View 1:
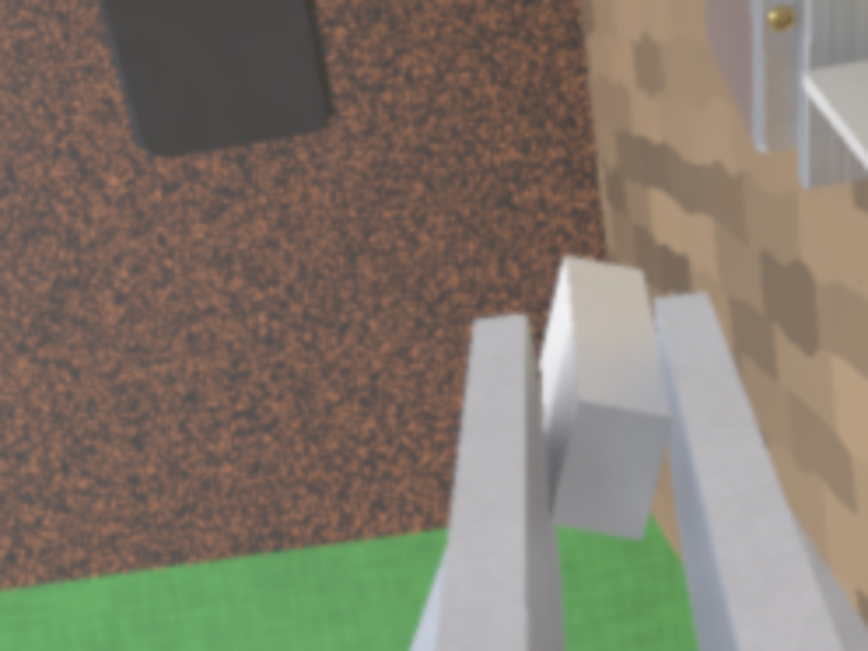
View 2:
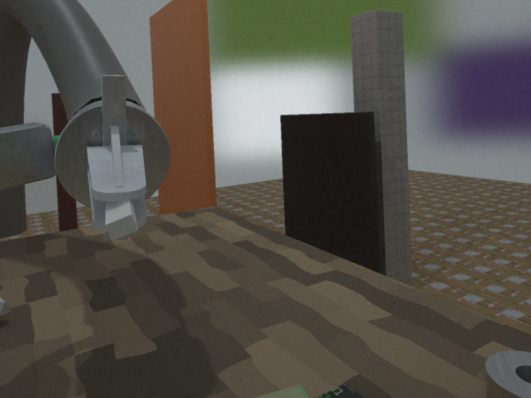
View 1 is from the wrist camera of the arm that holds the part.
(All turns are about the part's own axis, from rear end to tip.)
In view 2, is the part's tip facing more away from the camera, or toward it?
Toward
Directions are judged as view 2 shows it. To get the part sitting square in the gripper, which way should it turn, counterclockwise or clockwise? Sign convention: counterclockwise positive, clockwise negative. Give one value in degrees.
-19
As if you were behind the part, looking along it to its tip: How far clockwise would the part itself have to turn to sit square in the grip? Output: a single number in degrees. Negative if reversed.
-19
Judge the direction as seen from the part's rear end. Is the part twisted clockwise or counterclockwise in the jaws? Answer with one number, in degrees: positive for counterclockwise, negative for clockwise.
-19
